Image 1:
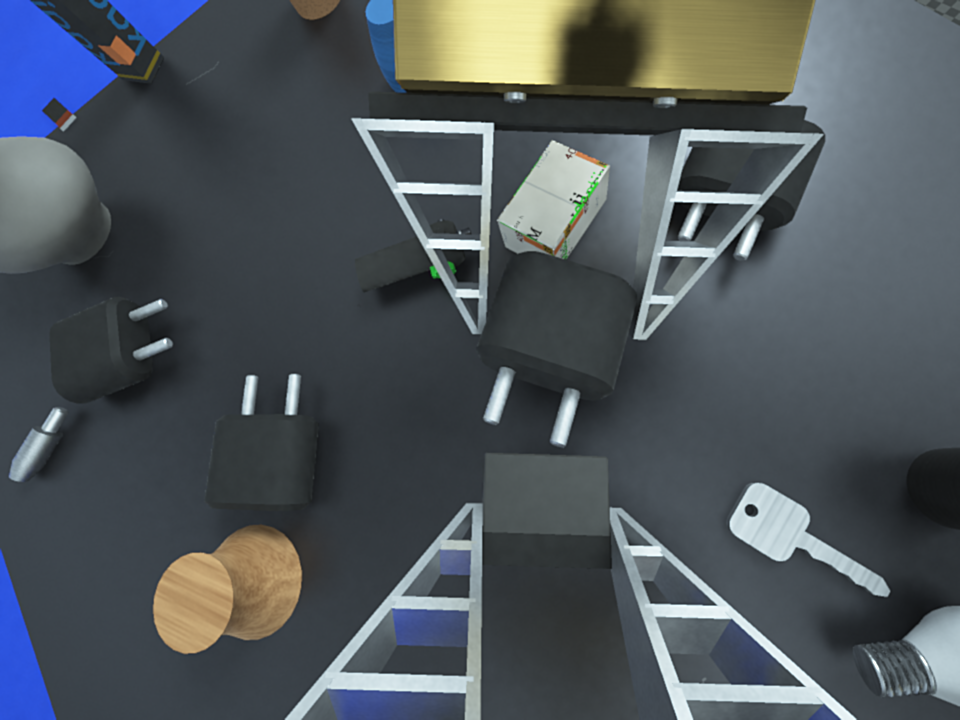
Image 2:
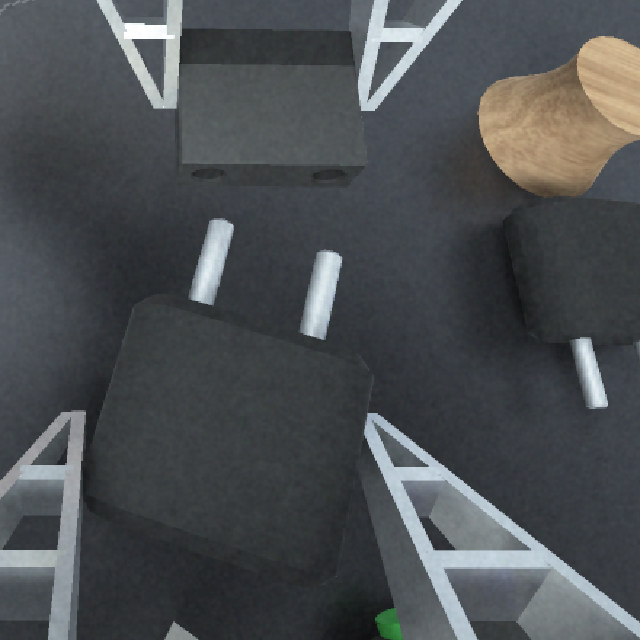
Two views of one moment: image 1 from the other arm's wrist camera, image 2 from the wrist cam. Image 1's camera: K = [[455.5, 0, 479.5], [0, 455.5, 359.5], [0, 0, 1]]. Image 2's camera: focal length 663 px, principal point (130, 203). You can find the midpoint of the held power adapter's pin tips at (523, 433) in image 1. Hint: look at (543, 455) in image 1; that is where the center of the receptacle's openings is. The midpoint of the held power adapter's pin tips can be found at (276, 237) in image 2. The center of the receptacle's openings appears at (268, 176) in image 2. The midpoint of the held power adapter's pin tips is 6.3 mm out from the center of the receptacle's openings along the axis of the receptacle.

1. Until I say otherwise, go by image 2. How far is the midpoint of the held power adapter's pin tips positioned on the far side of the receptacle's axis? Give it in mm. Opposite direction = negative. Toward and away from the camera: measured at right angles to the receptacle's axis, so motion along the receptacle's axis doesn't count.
13

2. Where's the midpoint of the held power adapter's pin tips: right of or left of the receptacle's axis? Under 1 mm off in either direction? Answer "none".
none

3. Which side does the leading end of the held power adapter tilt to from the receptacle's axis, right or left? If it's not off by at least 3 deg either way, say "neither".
right

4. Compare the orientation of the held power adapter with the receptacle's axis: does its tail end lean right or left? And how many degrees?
left, 16.8 deg
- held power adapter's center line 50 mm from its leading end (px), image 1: (572, 275)
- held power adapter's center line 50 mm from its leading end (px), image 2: (199, 544)
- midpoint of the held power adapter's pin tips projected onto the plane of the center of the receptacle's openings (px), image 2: (273, 203)
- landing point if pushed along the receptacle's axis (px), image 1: (523, 457)
